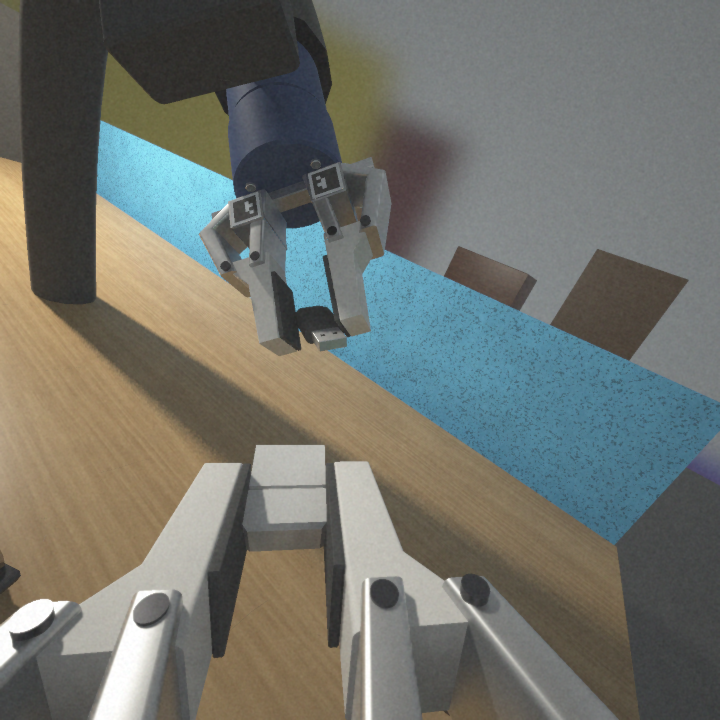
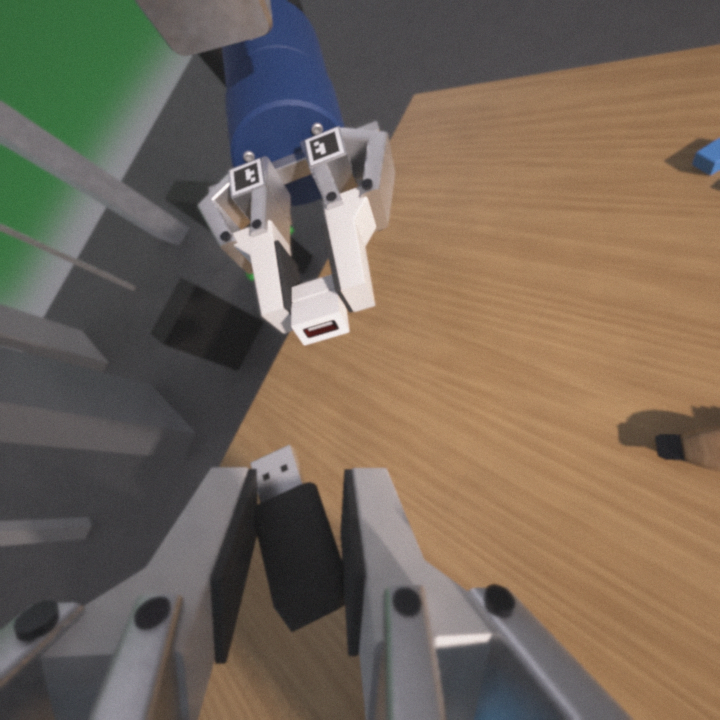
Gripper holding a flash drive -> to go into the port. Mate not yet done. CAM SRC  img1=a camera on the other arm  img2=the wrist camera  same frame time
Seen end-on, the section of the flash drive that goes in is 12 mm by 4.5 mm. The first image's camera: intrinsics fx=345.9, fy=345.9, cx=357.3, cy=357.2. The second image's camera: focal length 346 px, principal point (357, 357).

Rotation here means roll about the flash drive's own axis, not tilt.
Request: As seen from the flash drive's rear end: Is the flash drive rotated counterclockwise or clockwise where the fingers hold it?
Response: Counterclockwise
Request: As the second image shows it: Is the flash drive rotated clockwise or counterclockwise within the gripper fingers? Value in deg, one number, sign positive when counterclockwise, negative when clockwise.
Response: 17
